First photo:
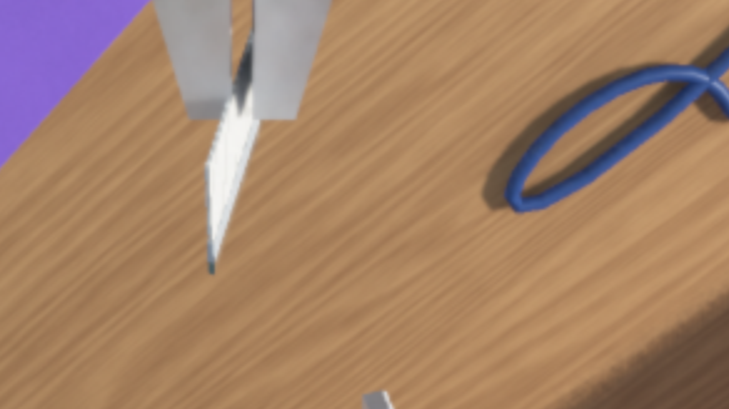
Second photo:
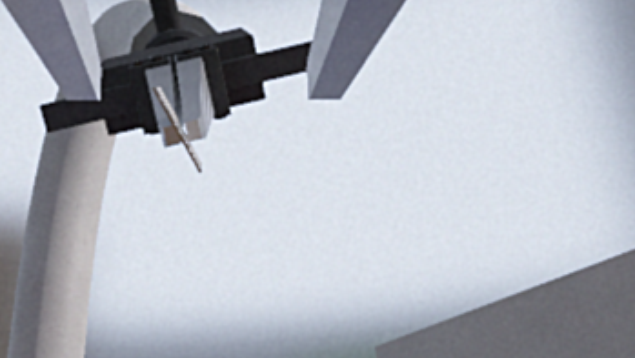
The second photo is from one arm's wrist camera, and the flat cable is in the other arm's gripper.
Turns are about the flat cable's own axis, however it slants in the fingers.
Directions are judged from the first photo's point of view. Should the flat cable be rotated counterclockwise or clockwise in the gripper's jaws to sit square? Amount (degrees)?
16° counterclockwise
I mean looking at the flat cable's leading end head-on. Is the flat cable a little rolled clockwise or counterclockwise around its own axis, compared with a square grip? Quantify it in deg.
16° counterclockwise
